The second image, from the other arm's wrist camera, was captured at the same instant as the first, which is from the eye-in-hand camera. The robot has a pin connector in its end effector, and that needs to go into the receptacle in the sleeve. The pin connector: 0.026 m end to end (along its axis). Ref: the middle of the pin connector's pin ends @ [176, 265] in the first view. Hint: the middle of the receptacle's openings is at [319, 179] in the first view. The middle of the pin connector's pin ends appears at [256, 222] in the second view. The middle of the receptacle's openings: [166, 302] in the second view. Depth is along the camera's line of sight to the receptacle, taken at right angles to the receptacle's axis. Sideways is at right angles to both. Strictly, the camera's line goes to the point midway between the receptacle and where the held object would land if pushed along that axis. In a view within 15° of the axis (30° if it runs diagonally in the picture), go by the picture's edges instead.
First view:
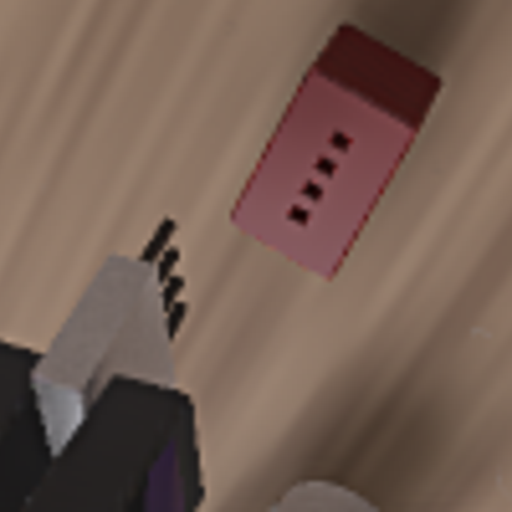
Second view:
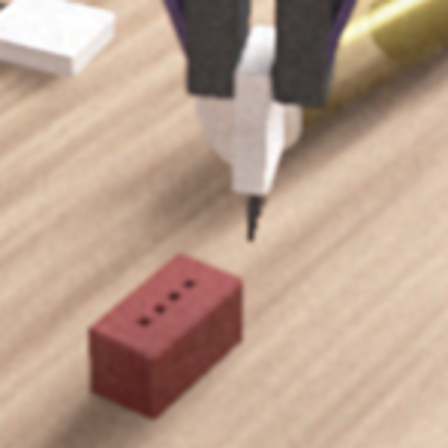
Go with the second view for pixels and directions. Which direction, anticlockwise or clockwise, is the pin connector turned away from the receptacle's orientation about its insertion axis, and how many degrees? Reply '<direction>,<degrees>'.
anticlockwise,25
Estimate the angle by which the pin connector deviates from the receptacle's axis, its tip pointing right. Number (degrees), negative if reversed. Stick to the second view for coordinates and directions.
-1
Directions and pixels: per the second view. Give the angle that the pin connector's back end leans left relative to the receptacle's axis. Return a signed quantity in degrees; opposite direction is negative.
-1
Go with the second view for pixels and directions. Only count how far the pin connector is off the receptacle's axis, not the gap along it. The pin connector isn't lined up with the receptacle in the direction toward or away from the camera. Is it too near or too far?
Too far
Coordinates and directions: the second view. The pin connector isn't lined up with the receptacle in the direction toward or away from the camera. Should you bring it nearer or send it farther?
Nearer
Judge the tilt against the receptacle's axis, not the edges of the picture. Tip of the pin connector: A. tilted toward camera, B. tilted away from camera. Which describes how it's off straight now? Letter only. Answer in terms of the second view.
A
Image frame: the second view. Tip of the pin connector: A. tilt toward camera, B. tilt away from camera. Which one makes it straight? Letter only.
B
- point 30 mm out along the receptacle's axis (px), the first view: [213, 354]
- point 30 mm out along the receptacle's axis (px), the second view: [165, 116]
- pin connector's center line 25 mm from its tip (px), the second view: [261, 56]
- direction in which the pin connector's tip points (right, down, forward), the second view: [-0.02, 0.94, 0.35]
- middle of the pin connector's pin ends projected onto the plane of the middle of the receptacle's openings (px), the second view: [255, 280]
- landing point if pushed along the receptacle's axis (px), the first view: [211, 215]
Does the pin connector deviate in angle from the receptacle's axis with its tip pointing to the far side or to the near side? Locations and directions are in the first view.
near side
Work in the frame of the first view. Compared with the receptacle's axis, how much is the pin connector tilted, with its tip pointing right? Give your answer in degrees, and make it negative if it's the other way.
-3
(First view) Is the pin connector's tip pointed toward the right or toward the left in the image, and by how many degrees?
Toward the left, 3°
